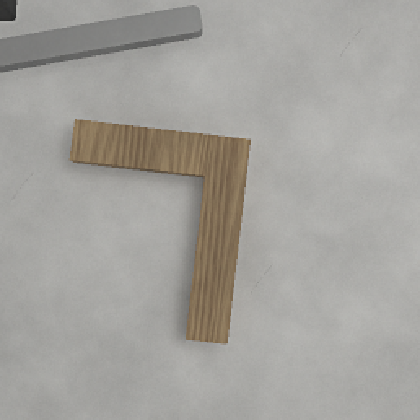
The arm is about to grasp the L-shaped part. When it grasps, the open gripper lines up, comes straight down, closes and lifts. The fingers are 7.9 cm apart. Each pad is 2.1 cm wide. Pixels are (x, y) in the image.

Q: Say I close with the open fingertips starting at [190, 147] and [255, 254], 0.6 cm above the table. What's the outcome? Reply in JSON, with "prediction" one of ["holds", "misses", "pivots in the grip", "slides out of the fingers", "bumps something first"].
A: {"prediction": "bumps something first"}
